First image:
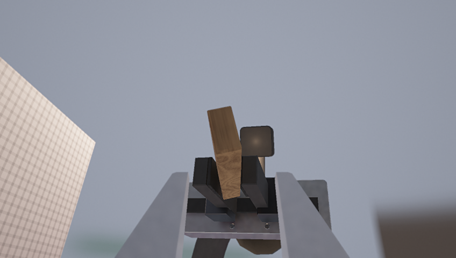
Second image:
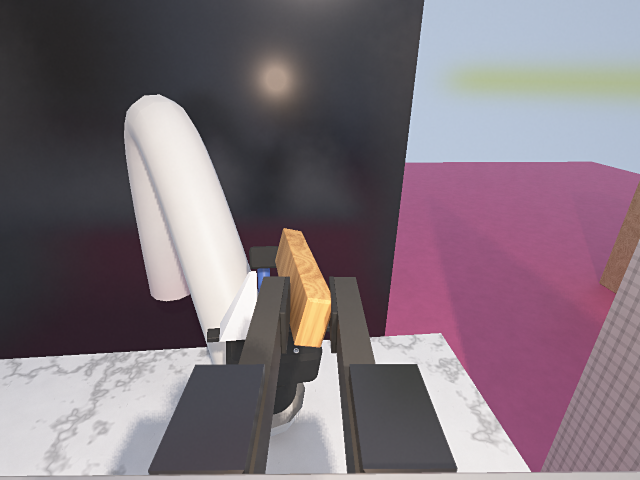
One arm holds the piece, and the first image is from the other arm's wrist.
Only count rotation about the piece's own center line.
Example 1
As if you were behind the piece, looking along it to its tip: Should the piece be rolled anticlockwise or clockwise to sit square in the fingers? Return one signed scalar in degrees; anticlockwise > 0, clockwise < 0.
15
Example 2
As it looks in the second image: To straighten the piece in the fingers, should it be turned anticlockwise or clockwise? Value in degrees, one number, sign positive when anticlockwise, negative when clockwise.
15
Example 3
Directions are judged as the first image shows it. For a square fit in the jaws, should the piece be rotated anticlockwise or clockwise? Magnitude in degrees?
Clockwise, 15°
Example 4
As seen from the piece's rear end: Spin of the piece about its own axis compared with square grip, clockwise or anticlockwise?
Clockwise
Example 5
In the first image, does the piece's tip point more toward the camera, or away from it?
Toward
